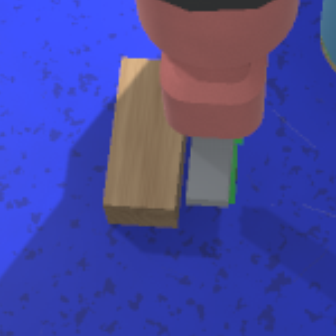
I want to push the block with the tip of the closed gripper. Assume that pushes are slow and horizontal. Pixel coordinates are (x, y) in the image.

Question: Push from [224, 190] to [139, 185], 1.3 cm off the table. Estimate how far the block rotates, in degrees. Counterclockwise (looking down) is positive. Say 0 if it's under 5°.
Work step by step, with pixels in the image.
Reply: In the image, it goes mostly left.
The center of mass is at [149, 142].
The push's line passes below the center of mass.
Pushing left, below the center of mass, turns it clockwise.
Answer: -28
